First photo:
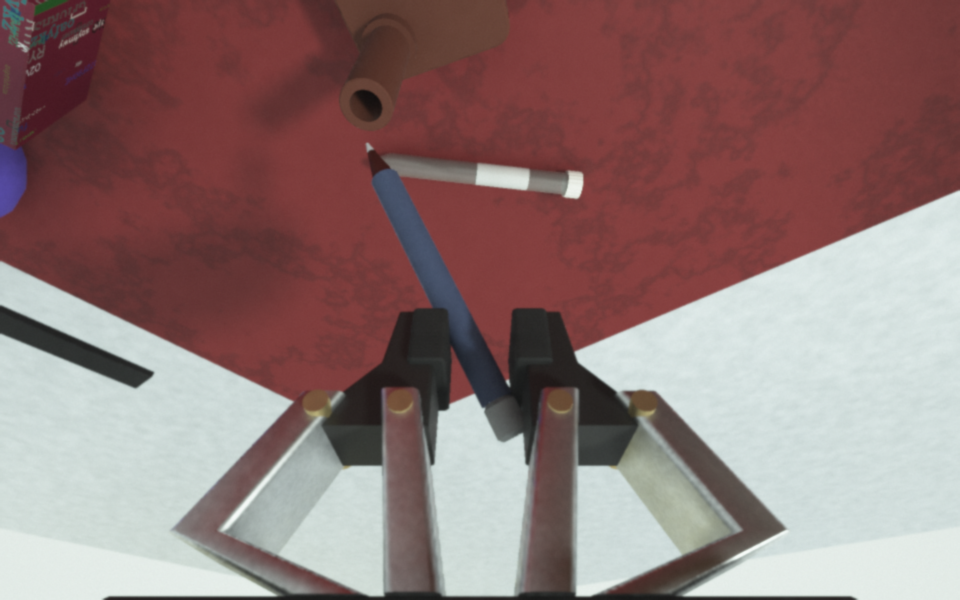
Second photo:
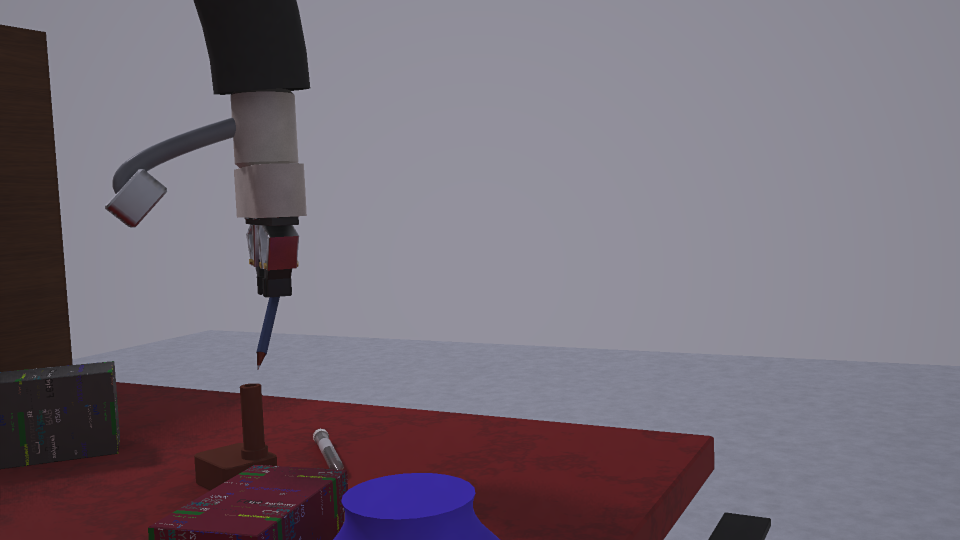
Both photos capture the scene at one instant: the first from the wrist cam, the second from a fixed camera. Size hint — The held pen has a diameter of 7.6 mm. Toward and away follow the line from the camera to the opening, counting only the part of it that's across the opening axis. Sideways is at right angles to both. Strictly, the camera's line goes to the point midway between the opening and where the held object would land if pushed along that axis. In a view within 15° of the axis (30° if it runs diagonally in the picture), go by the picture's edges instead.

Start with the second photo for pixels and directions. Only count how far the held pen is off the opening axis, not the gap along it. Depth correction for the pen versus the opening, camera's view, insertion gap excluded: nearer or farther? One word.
nearer

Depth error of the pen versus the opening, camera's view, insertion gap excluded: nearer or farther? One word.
farther

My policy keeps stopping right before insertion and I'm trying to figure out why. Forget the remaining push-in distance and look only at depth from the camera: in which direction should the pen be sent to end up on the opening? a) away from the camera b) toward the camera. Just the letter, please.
b

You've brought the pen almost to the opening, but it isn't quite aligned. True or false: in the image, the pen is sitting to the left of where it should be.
False

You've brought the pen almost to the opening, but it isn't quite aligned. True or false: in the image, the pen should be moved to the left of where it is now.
True

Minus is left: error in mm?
5.6 mm

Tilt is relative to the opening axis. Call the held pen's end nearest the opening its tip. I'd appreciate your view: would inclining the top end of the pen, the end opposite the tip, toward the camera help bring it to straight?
Yes

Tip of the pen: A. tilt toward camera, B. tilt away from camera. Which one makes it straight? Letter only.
B

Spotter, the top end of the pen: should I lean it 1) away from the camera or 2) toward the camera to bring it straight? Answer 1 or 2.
2

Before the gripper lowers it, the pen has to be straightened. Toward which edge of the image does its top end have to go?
Left

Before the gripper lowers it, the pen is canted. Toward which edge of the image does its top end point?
Right

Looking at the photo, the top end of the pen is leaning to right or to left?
right
